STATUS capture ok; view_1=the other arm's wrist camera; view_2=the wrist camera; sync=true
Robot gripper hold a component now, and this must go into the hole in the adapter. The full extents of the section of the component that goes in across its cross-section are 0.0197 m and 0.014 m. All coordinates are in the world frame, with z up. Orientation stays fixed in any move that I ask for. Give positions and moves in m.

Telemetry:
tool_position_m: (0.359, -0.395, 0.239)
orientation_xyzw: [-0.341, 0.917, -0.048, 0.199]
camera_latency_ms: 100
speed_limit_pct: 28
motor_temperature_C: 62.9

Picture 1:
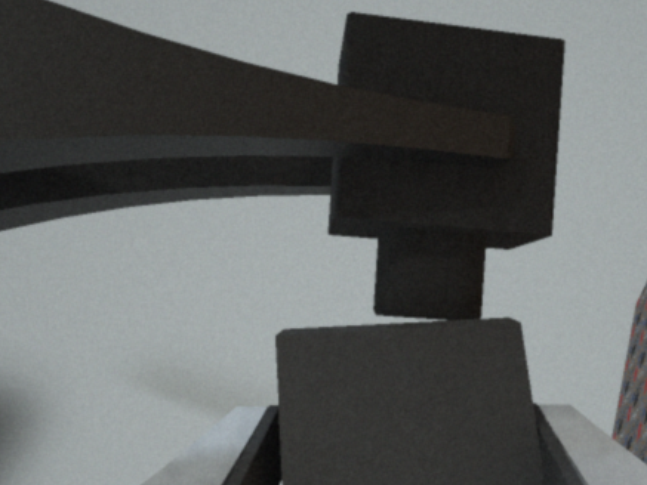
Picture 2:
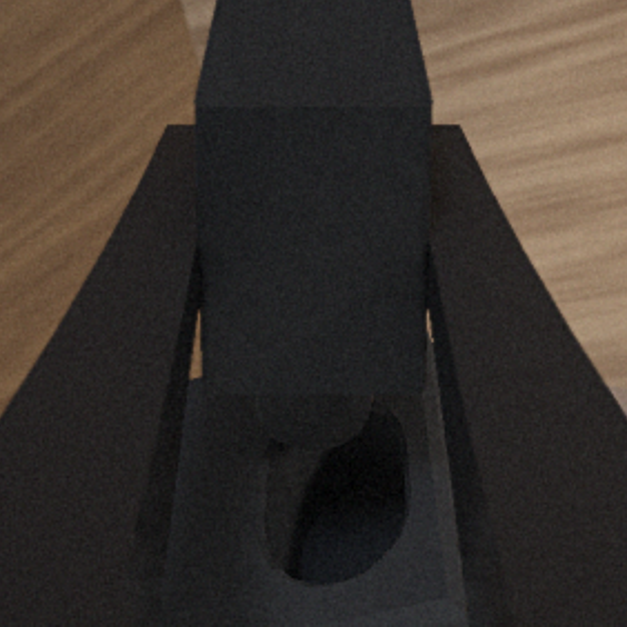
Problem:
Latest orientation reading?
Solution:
[-0.341, 0.917, -0.048, 0.199]

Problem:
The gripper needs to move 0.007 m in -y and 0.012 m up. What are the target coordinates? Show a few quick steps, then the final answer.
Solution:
Now at (0.359, -0.395, 0.239)
Move by (0.000, -0.007, 0.012)
x: 0.359 + 0.000 = 0.359
y: -0.395 - 0.007 = -0.402
z: 0.239 + 0.012 = 0.251
=> (0.359, -0.402, 0.251)
